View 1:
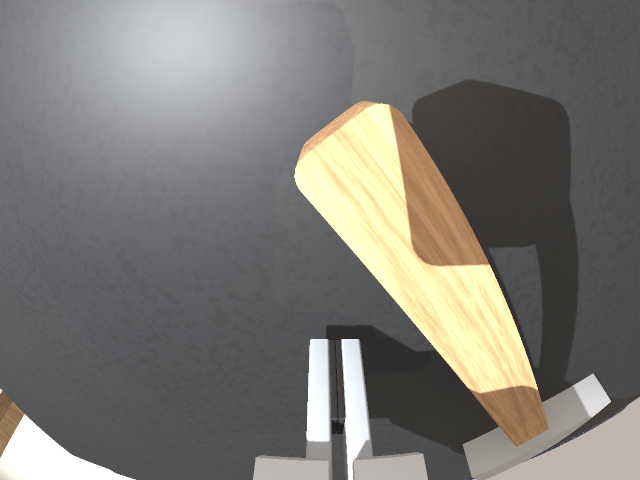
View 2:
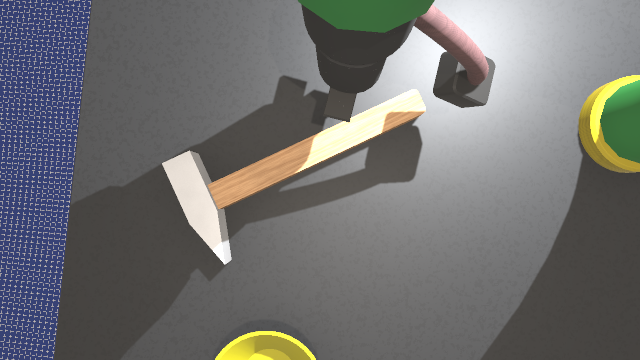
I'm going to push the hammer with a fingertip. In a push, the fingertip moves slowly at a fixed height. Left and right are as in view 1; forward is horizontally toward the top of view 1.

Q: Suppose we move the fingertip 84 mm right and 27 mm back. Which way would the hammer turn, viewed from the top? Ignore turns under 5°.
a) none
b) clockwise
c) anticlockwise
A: b

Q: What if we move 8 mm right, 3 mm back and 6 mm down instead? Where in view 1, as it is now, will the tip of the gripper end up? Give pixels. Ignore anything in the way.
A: (357, 342)

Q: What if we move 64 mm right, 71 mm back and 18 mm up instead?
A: (459, 457)

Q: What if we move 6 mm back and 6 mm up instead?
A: (334, 375)
